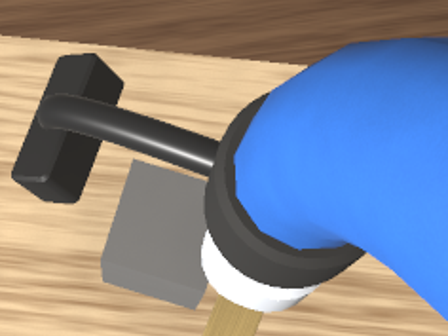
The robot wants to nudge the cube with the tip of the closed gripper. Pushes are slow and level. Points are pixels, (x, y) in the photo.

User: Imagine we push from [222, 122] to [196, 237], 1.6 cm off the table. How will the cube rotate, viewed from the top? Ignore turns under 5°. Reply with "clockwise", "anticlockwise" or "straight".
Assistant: clockwise
